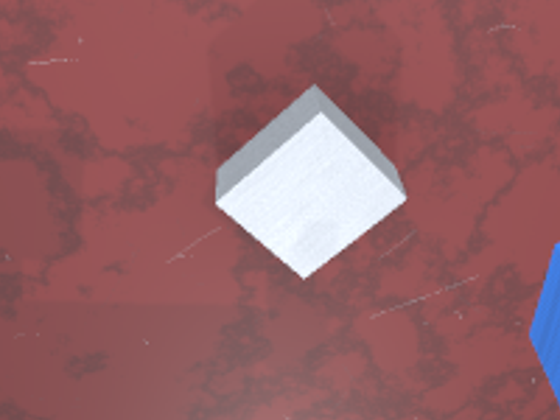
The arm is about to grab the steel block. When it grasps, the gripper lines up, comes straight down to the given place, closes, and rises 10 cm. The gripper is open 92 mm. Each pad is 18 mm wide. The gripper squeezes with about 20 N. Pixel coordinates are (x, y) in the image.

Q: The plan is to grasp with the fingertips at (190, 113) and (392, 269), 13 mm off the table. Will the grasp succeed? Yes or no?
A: Yes
